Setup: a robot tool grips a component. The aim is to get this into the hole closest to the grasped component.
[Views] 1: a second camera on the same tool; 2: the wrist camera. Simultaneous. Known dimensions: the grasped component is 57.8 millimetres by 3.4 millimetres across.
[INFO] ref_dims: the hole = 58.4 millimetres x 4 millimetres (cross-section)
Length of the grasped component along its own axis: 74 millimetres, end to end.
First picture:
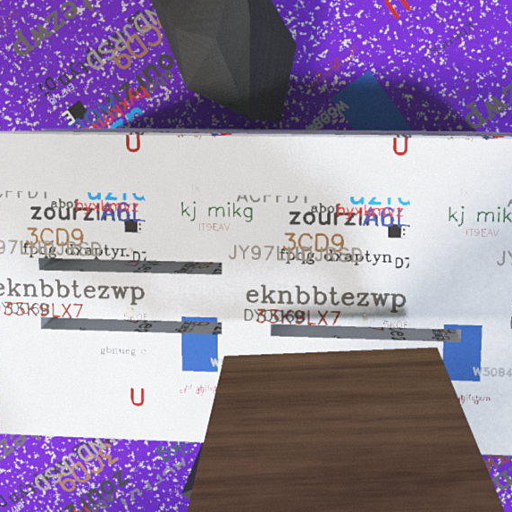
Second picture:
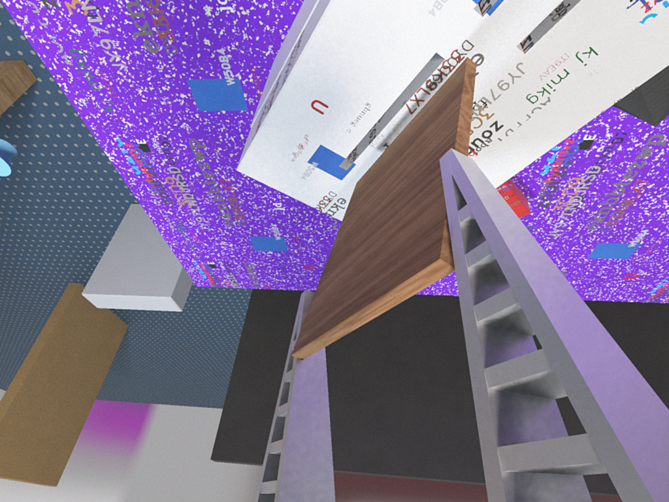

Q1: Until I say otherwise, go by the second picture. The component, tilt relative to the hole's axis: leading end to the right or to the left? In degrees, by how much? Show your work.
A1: Leading end at x=406, y=133
50 mm back along its center line: x=375, y=243
If it were straight, that would be at x=412, y=255
The difference has a component of 36.7 px to the left
At about 4.05 px/mm, that's 36.7 / 4.05 = 9.1 mm
Its tail end leans asin(9.1 / 50) = 10° that way, so its leading end points to the right
So: right, 10°
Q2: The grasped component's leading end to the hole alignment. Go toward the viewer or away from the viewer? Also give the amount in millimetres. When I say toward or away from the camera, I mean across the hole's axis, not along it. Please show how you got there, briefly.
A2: The second picture: leading end at x=406, y=133, hole at x=384, y=120
The first picture: leading end at x=330, y=356, hole at x=364, y=332
Let g be the gap along the axis, d the offset away from the second picture's camera, and s the offset to the right in the second picture
s ≈ 7.5 mm
In the second picture it looks 4.4 mm out along the axis: 0.56 g + 0.83 d - 0.04 s = 4.4
In the first picture it looks 4.8 mm out along the axis: 0.38 g - 0.46 d - 0.8 s = 4.8
Solving: g = 19.4 mm, d = -7.4 mm
So: away, 7.4 mm
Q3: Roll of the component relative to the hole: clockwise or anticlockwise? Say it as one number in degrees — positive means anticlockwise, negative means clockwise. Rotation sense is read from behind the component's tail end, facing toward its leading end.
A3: +3
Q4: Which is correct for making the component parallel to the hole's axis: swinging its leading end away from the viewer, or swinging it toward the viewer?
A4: toward
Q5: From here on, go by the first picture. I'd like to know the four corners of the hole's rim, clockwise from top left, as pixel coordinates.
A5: x=270, y=323, x=461, y=329, x=460, y=342, x=270, y=336
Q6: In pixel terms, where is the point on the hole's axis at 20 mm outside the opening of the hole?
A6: x=369, y=362
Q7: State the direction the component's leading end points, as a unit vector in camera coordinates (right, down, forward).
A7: [0.00, -0.27, 0.96]
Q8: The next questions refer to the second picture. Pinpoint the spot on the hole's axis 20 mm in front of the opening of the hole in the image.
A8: x=384, y=154
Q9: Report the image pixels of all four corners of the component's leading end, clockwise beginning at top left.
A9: x=467, y=56, x=476, y=64, x=363, y=187, x=356, y=182
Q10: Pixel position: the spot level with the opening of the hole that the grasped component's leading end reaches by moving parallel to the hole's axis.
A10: x=405, y=100
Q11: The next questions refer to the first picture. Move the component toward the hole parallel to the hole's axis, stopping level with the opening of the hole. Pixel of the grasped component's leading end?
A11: x=330, y=328
